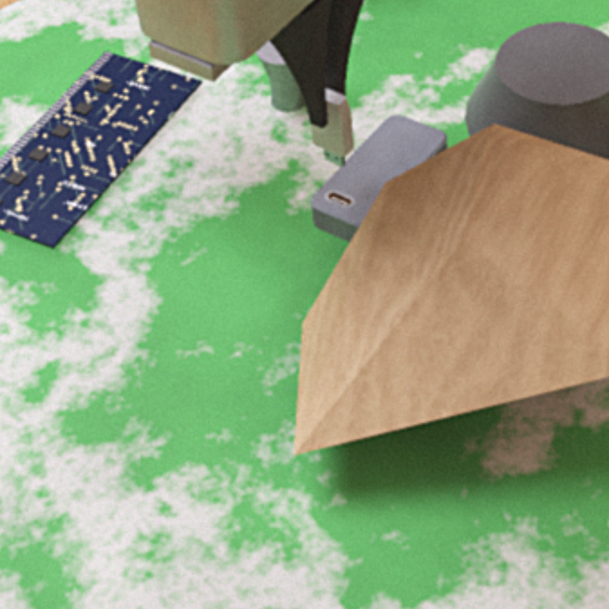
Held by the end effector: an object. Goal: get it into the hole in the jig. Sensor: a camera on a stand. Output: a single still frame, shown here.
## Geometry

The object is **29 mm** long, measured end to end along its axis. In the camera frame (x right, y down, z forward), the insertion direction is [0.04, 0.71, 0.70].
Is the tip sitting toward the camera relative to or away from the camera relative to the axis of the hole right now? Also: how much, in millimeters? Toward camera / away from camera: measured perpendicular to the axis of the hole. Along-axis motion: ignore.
Away, 0.3 mm
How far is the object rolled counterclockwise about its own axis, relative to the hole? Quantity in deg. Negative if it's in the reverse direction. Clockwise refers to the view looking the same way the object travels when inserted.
0
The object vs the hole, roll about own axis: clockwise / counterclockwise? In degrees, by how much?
0°
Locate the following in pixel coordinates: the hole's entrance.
(339,198)
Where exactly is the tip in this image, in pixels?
(335,161)
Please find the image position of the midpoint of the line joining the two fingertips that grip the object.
(328,115)
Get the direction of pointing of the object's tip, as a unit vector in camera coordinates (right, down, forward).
[0.04, 0.71, 0.70]
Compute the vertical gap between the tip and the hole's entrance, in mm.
17.5 mm
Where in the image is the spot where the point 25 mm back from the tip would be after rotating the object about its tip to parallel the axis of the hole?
(329,105)
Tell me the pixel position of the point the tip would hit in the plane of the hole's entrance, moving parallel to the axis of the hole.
(338,198)
